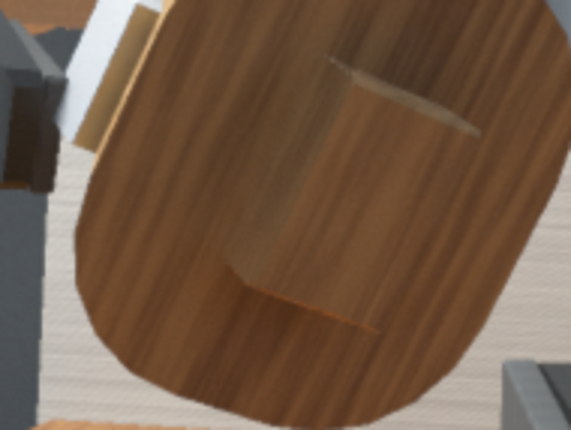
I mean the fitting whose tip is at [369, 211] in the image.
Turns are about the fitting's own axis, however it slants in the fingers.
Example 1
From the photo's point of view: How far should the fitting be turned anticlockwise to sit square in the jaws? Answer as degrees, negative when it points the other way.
17.4

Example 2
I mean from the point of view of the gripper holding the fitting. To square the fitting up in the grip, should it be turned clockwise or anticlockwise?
Clockwise

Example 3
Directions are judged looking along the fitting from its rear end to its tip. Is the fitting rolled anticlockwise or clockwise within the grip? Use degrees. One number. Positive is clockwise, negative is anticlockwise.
-17.4
